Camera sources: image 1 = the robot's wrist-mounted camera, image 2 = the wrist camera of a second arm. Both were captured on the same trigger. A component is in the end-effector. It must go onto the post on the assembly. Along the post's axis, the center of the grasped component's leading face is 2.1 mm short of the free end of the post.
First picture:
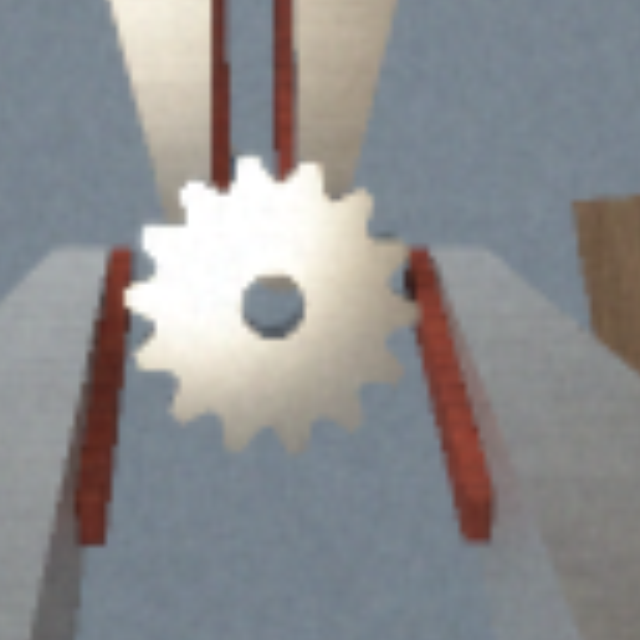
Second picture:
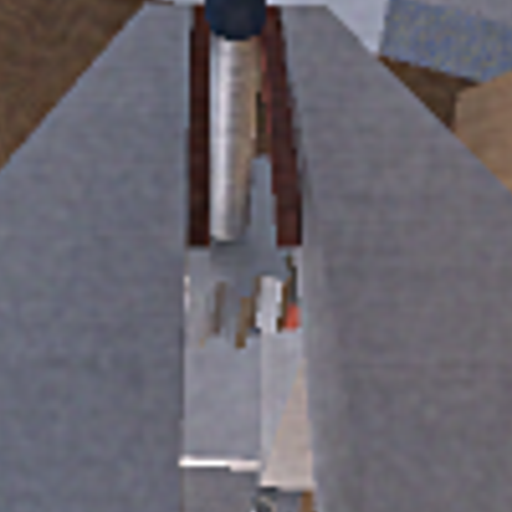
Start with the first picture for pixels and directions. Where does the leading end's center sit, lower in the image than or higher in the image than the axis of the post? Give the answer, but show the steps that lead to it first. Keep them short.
Leading end at (269,294), post at (281,263)
Gap along the axis ≈ 2.1 mm
Pushed straight on, it lands at (267,290)
Its miss has a component of 27.3 px toward the bottom of the picture
Scale that way ≈ 9.95 px/mm
Offset = 27.3 / 9.95 = 2.7 mm
=> Lower
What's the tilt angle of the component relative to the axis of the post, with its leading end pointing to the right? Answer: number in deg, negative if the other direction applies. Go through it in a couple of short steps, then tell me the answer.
Leading end at (269,294)
10 mm back along its center line: (272,305)
If it were straight, that would be at (279,314)
The difference has a component of 6.5 px to the left
At about 10.65 px/mm, that's 6.5 / 10.65 = 0.6 mm
Its rear end leans asin(0.6 / 10) = 3° that way, so its leading end points to the right
=> 3
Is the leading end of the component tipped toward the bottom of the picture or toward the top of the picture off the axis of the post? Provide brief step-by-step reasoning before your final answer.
Leading end at (269,294)
10 mm back along its center line: (272,305)
If it were straight, that would be at (279,314)
The difference has a component of 8.5 px toward the top of the picture
At about 10.82 px/mm, that's 8.5 / 10.82 = 0.8 mm
Its rear end leans asin(0.8 / 10) = 5° that way, so its leading end points toward the bottom of the picture
=> Down
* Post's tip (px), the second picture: (227,221)
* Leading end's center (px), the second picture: (217,213)
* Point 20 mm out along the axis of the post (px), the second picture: (224,313)
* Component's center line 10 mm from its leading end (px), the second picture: (211,265)
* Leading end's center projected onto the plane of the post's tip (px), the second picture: (217,203)
